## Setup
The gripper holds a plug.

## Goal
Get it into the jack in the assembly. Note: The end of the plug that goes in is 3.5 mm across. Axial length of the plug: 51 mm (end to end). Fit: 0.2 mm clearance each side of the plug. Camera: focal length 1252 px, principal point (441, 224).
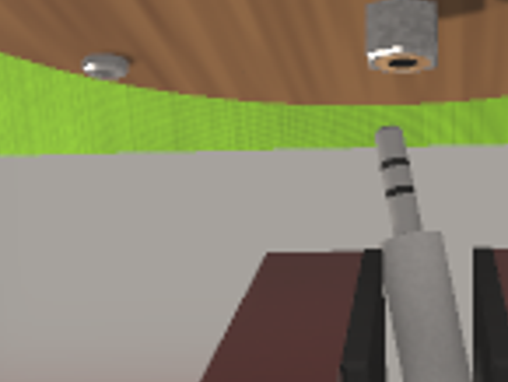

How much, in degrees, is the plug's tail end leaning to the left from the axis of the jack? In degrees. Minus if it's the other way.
-10.2
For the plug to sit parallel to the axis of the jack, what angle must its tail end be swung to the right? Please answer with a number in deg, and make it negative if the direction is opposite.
-10.2
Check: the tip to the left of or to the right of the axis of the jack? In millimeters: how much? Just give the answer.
2.0 mm left
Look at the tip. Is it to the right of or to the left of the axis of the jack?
Left
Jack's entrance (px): (402, 62)
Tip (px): (387, 128)
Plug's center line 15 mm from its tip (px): (411, 248)
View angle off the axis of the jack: 71.4 degrees
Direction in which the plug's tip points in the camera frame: [-0.20, -0.96, 0.21]
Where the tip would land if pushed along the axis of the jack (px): (386, 64)
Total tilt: 10.3 degrees
